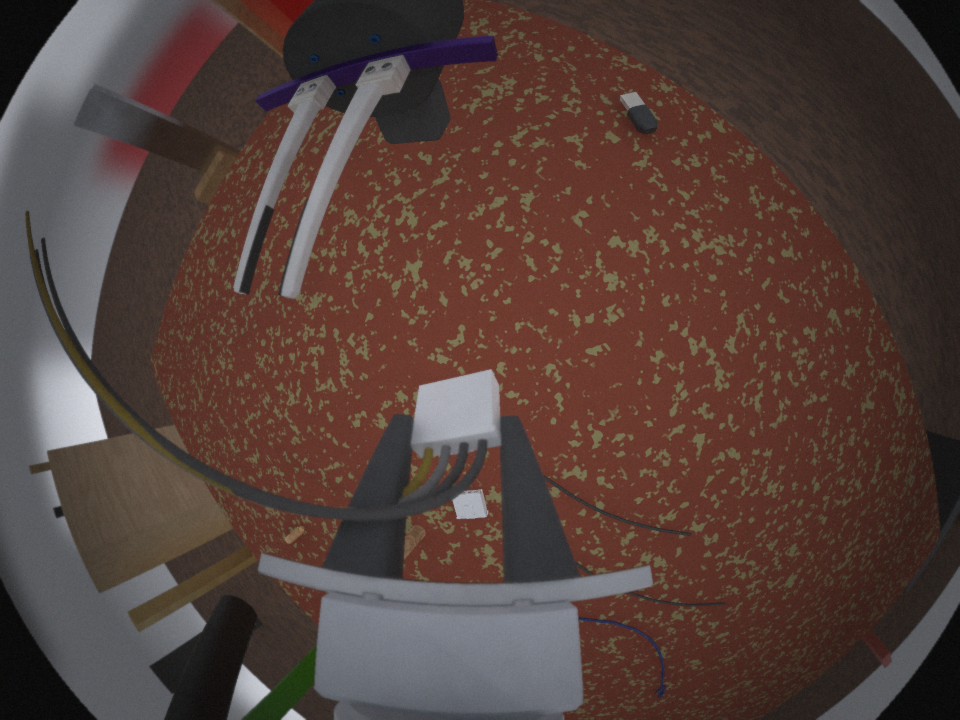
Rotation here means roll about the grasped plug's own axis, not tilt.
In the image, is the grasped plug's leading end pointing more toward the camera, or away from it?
Away

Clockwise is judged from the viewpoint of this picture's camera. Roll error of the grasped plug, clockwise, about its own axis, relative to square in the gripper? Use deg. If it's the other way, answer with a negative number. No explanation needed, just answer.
-20

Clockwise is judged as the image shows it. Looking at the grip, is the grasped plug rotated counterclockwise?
Yes

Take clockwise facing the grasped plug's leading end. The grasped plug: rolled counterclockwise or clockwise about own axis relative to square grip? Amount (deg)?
Clockwise, 20°
